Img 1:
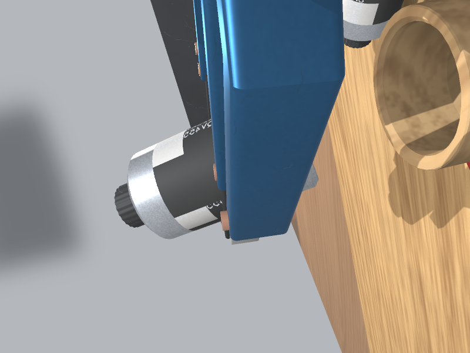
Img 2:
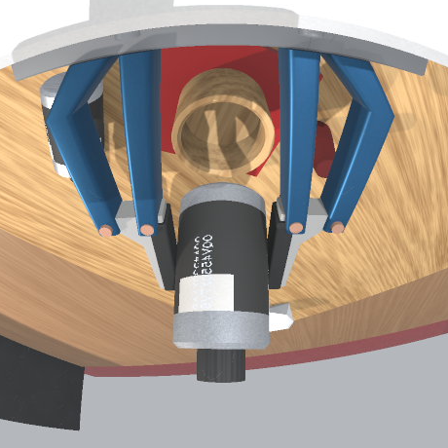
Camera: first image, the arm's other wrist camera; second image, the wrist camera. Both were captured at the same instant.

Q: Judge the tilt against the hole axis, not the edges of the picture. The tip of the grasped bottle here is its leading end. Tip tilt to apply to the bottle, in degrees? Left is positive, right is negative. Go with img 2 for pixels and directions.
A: +2°
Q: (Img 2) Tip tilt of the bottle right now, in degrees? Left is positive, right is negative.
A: -2°
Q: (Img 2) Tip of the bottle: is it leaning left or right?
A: Right.
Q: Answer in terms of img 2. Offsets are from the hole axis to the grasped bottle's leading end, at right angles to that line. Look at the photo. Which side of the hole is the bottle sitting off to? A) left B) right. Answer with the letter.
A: A
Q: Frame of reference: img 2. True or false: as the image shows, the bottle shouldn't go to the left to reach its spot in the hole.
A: True
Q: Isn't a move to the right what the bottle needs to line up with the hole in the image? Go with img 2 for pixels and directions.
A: Yes
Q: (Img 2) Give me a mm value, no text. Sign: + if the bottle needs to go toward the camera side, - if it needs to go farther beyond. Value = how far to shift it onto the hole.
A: 8.3
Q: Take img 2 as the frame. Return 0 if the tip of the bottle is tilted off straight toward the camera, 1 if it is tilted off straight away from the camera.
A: 0
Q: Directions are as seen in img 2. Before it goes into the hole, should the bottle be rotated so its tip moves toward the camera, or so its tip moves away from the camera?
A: It should be rotated so its tip moves away from the camera.
